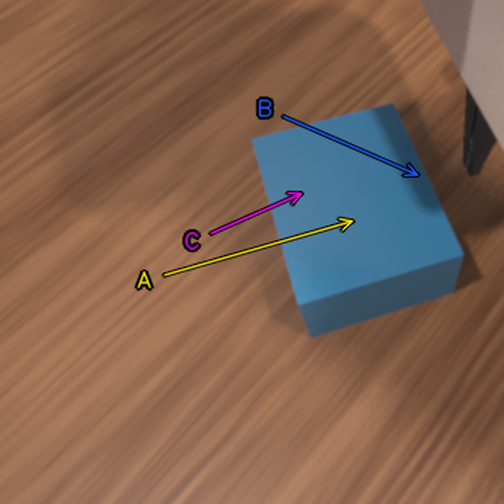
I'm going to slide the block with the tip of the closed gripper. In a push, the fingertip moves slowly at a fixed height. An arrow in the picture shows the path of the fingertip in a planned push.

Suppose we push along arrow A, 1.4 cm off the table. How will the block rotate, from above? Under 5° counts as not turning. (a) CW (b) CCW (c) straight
c
